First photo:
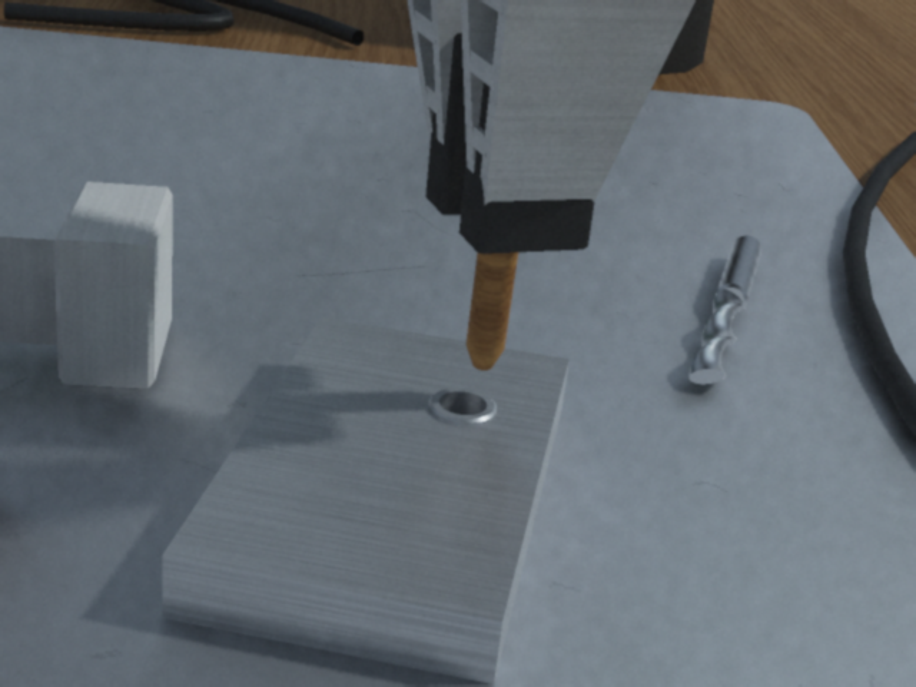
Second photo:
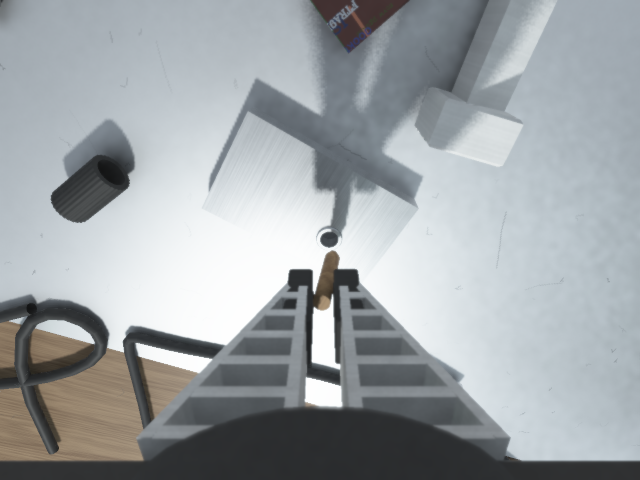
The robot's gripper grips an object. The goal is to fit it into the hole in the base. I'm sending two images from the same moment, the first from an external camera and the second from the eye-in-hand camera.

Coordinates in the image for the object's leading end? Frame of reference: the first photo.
[482, 364]

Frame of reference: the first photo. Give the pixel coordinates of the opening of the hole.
[462, 403]

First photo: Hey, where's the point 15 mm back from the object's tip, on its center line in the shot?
[493, 283]

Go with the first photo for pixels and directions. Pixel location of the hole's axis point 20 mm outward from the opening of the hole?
[475, 287]

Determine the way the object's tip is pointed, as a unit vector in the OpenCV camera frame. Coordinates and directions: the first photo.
[-0.10, 0.83, 0.54]

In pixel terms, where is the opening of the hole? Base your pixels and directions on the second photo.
[329, 239]

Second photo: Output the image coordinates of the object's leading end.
[333, 253]

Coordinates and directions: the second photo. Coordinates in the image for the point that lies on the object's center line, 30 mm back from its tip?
[323, 296]

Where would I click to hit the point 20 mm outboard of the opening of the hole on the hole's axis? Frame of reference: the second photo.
[328, 265]

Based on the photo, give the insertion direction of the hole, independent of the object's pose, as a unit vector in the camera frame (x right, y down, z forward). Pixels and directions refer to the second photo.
[0.03, -0.47, 0.88]

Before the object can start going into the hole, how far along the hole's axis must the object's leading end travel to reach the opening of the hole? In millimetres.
5.6 mm

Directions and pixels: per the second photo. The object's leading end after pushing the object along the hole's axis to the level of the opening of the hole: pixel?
[333, 246]

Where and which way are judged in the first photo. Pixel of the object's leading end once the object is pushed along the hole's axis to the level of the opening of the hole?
[479, 396]

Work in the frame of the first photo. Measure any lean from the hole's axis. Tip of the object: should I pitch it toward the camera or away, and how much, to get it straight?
Toward, 7°

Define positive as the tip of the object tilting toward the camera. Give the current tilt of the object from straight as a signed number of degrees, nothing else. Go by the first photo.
-7

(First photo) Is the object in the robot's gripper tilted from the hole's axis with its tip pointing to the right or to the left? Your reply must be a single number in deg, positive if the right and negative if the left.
-1

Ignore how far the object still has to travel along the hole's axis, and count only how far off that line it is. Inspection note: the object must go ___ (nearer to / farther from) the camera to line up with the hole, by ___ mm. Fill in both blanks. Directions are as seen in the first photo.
Nearer to, 2.9 mm

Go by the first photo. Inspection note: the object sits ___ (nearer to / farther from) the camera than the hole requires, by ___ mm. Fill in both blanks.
Farther from, 2.9 mm

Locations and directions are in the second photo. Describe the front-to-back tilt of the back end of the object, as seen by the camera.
Leaning toward the camera

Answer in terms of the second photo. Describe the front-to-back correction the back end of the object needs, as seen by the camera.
Leaning away from the camera
